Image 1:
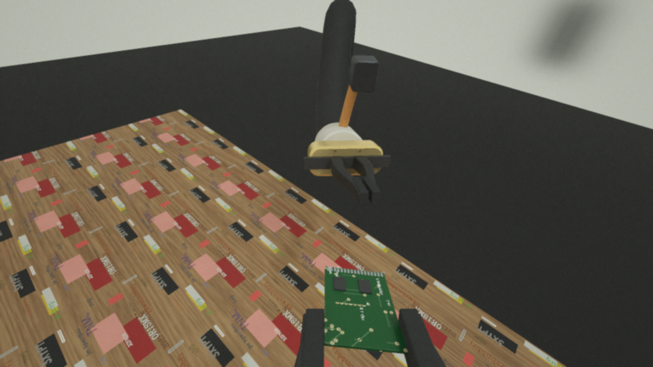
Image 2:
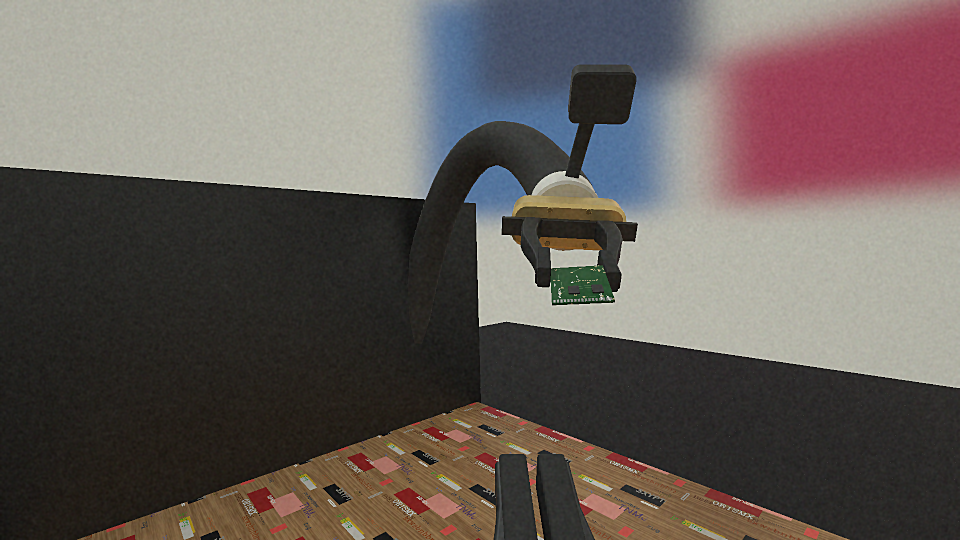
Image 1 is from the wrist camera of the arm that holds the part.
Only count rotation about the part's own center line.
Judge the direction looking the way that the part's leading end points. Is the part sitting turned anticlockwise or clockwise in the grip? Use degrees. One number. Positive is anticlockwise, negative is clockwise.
-8
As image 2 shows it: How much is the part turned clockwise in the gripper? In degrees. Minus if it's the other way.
-8
